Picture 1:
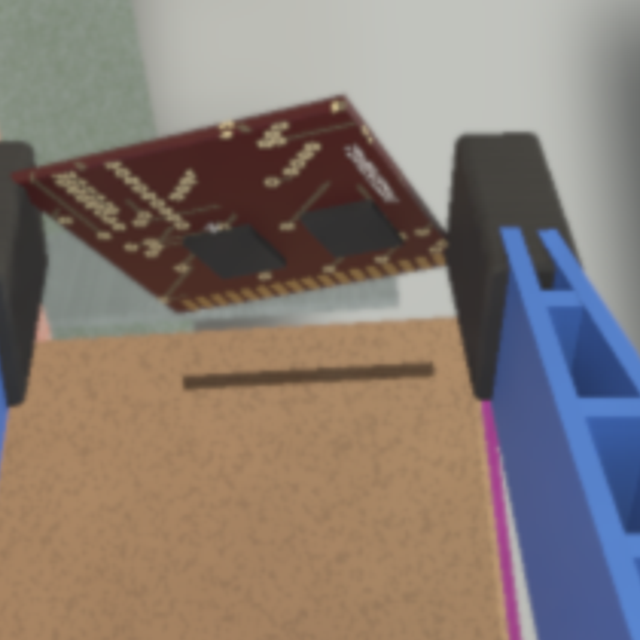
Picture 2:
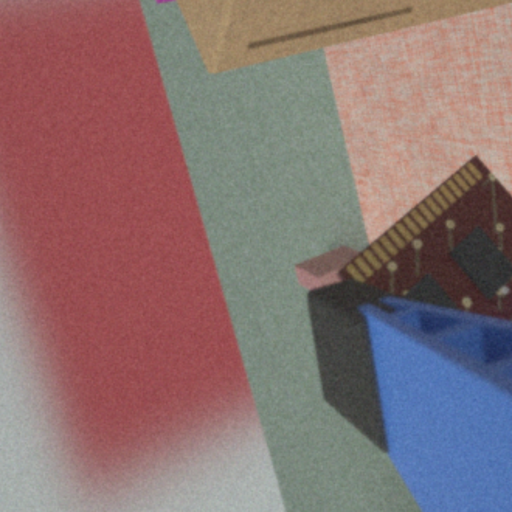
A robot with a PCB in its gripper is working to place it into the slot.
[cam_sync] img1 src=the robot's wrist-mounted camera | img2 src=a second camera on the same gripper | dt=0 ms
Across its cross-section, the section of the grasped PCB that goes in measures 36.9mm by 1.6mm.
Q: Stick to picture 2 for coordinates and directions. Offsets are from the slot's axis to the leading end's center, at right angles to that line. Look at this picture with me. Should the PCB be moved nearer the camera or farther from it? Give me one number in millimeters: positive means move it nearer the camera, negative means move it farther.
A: -4.0 mm
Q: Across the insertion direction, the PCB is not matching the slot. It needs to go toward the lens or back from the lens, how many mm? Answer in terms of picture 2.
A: Back from the lens, 4.0 mm.
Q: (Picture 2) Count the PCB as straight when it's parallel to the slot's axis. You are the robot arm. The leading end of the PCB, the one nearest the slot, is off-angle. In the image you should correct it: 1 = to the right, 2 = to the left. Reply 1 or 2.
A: 1
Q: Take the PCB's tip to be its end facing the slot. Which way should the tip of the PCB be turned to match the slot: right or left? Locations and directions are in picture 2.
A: Right
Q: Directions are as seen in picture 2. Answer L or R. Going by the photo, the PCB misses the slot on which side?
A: L
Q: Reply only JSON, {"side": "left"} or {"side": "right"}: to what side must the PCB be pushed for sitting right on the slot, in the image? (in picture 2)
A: {"side": "right"}
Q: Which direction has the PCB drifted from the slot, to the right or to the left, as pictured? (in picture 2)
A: It has drifted to the left.
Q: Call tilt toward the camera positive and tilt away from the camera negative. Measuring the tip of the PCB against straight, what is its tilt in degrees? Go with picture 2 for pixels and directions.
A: +9°
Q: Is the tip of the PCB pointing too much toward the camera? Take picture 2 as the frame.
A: Yes
